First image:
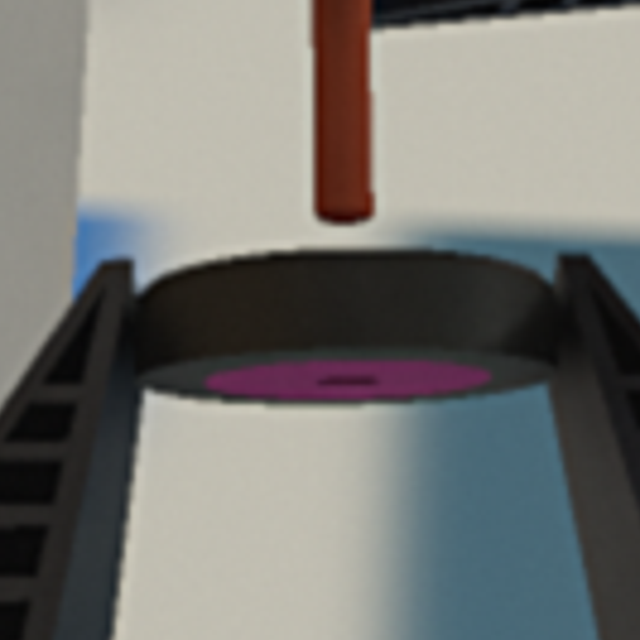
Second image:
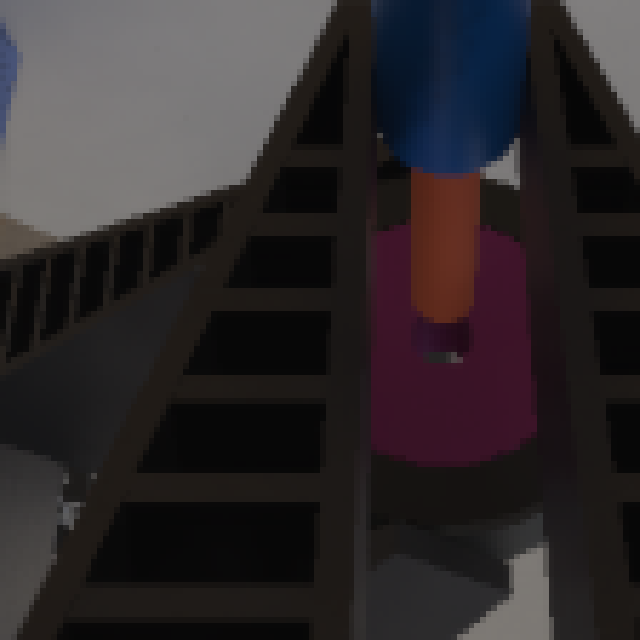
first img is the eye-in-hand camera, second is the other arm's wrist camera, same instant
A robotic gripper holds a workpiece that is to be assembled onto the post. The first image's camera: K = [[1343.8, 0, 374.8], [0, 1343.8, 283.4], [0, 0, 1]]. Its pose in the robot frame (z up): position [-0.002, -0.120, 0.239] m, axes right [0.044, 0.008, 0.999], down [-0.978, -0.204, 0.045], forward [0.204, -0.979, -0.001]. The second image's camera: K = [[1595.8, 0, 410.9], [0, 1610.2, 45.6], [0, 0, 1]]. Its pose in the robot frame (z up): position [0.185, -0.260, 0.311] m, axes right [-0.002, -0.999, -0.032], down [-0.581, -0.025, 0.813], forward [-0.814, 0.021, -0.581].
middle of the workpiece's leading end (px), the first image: (346, 292)
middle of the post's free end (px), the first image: (344, 219)
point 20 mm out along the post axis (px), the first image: (348, 404)
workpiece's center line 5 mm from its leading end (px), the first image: (347, 338)
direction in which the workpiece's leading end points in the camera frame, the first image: [-0.02, -0.98, 0.20]
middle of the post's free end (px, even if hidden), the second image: (442, 297)
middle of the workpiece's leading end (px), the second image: (441, 336)
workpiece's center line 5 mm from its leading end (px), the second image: (440, 358)
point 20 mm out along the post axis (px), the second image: (440, 388)
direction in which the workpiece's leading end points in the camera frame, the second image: [0.00, -0.64, -0.77]
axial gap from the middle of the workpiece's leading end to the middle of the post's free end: 8 mm
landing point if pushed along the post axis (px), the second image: (442, 297)
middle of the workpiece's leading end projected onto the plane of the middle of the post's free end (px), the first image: (344, 219)
